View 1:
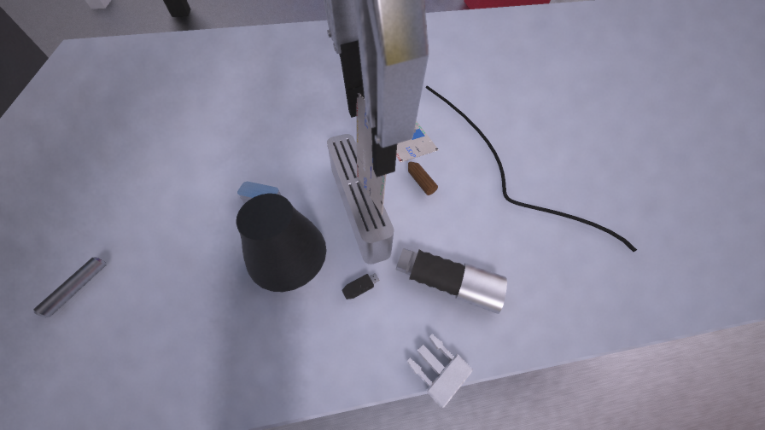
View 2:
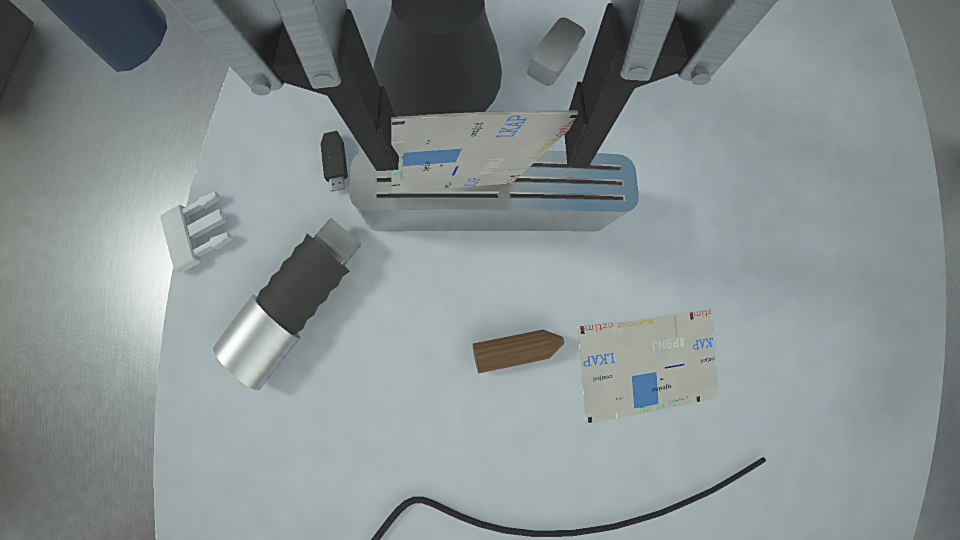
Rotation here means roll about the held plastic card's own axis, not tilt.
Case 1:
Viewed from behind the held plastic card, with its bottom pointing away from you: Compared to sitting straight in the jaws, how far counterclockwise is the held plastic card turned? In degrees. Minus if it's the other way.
5
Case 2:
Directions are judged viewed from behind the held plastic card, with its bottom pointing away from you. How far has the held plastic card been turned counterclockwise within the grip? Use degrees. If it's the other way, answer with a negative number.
5
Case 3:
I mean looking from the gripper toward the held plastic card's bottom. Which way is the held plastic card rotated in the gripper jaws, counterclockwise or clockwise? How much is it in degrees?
counterclockwise, 5°
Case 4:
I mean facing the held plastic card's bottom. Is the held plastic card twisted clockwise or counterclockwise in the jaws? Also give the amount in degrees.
clockwise, 5°
